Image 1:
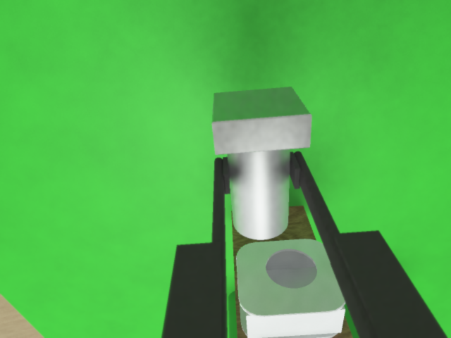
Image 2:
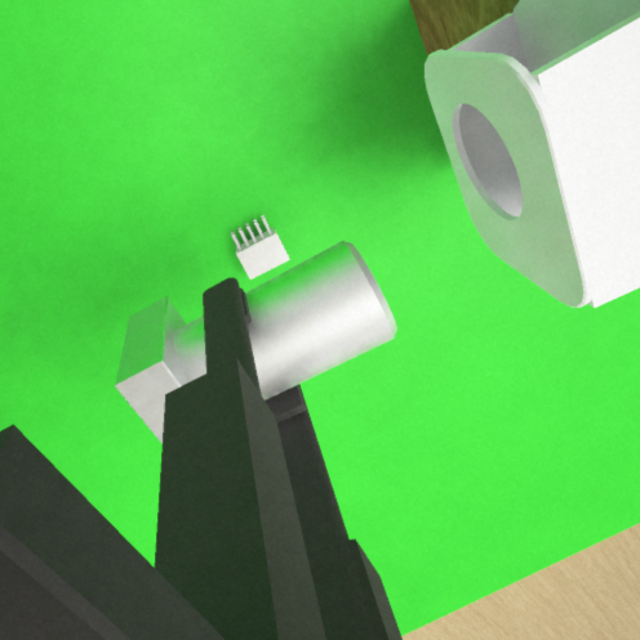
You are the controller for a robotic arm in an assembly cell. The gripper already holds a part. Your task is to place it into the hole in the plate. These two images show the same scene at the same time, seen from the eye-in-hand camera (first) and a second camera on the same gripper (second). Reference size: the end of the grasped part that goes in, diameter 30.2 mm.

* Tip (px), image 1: [260, 223]
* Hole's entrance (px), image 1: [291, 267]
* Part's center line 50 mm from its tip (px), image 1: [257, 142]
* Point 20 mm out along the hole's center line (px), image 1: [291, 242]
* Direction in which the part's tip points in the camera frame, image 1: [0.08, 0.86, 0.51]
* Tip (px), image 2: [373, 286]
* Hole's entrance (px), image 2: [485, 163]
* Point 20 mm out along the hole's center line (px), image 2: [405, 206]
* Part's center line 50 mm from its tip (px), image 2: [214, 367]
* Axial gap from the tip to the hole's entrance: 35 mm
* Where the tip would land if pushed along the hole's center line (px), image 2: [500, 222]
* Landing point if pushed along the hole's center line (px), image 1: [261, 266]
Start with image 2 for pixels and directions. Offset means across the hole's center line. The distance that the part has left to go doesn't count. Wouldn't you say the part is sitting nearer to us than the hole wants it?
No
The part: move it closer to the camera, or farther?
Closer
